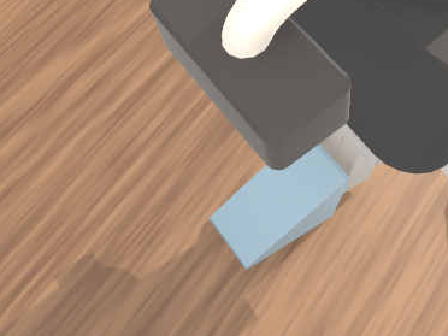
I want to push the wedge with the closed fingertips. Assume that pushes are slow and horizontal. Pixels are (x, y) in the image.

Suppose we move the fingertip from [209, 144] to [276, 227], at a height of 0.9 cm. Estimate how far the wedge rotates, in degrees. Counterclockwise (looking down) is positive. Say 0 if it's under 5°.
32

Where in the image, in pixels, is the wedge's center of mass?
[287, 198]
